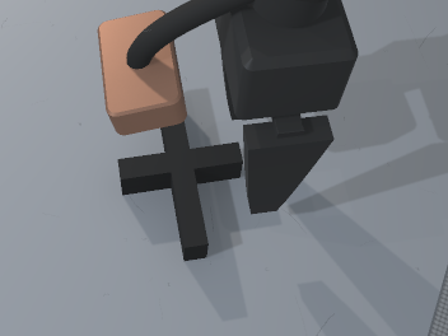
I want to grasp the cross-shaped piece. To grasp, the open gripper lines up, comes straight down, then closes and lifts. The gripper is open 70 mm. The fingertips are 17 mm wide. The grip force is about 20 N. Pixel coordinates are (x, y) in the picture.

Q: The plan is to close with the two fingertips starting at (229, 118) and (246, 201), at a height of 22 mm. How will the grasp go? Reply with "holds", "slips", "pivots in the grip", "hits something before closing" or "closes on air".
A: holds
